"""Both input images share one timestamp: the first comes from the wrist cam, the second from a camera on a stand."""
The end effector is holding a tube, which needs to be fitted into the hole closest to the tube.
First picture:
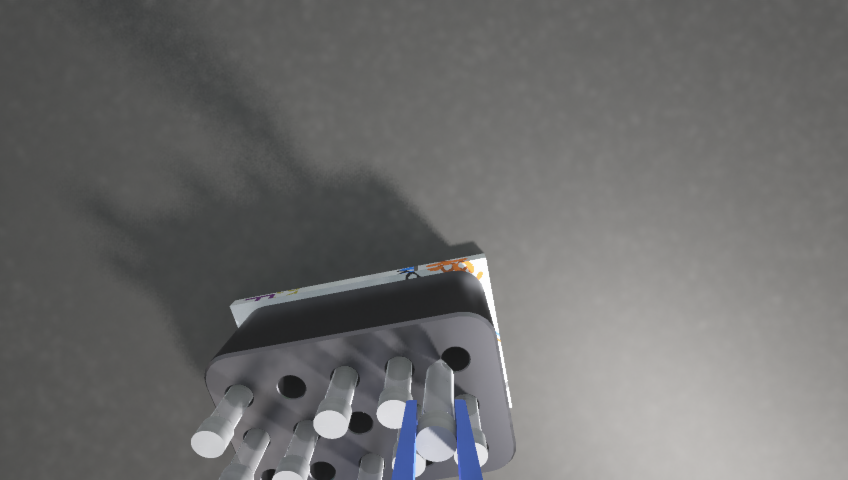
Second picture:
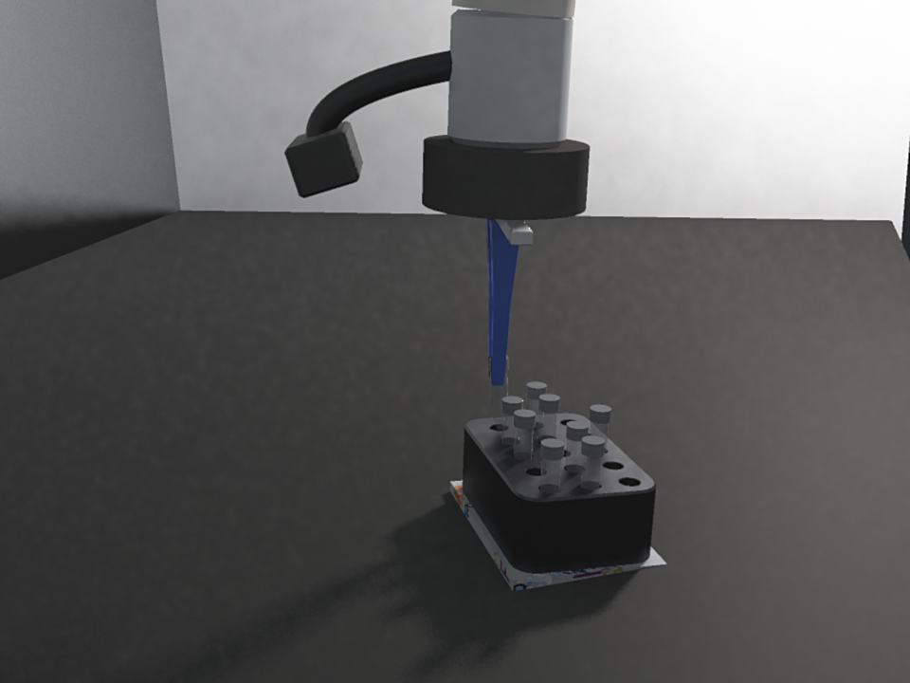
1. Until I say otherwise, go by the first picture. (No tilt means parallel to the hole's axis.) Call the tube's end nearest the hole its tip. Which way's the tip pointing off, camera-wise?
Away from the camera.

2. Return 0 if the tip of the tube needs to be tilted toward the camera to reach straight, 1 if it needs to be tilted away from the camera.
0

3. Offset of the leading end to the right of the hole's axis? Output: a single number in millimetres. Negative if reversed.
-5.1

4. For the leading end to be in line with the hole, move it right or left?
right

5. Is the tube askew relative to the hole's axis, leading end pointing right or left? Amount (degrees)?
right, 3°

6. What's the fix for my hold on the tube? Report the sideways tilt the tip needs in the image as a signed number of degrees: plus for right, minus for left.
-3°

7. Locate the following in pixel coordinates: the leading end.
(440, 362)

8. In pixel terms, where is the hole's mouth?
(455, 359)

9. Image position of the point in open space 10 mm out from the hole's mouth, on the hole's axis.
(457, 378)

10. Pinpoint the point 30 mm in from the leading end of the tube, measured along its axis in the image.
(437, 419)

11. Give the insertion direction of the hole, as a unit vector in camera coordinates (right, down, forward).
[0.02, -0.31, 0.95]

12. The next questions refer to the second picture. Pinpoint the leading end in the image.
(500, 428)

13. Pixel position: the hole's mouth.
(498, 427)

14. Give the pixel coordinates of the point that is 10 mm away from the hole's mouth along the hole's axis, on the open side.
(499, 409)

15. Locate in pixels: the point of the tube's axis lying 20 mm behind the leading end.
(499, 392)

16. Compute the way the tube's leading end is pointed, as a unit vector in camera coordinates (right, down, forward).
[0.04, 0.94, 0.34]

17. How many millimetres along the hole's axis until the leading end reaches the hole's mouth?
1.2 mm

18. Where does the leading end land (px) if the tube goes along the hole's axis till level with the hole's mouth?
(500, 431)

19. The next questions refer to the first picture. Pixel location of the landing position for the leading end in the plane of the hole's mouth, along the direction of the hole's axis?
(440, 360)
